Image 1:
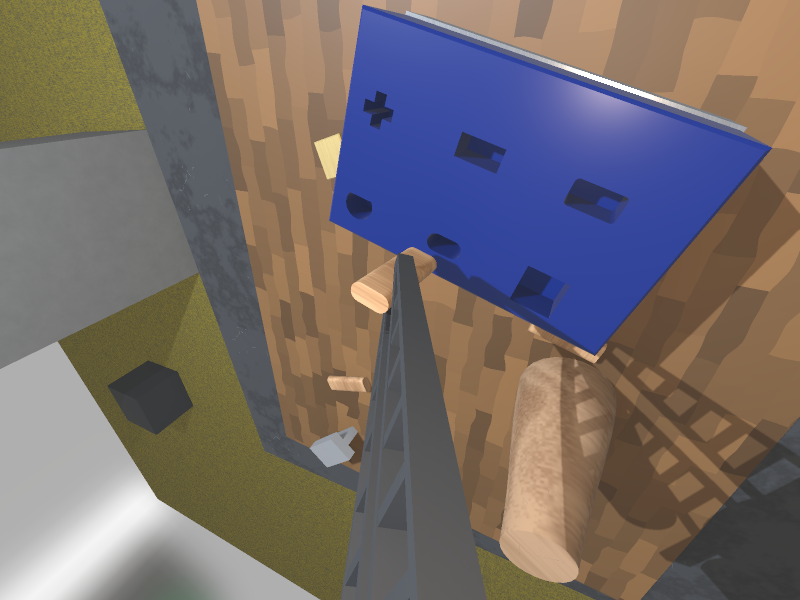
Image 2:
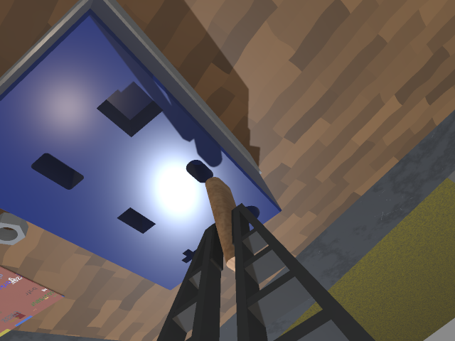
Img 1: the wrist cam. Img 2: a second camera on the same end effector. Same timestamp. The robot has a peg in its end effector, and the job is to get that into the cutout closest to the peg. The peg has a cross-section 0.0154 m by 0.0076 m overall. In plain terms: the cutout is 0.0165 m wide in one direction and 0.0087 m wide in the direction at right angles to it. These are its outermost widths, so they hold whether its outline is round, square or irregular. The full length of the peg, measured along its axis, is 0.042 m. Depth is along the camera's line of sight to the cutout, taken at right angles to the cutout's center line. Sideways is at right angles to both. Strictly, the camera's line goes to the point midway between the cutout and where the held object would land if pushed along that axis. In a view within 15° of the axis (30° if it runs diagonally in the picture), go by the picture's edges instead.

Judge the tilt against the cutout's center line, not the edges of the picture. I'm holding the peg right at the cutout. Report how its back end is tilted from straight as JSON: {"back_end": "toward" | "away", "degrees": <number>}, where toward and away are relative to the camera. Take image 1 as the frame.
{"back_end": "toward", "degrees": 3}
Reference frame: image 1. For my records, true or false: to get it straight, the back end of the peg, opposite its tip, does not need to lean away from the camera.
False
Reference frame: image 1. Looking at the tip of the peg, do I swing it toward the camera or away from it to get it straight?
Toward
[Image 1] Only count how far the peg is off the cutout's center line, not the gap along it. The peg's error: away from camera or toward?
Away from the camera.
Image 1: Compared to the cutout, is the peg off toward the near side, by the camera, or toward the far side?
Toward the far side, 5.4 mm.
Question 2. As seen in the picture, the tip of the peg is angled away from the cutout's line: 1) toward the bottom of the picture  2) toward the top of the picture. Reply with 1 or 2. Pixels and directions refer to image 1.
1
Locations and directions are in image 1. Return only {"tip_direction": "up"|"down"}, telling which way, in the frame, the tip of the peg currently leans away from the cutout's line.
{"tip_direction": "down"}
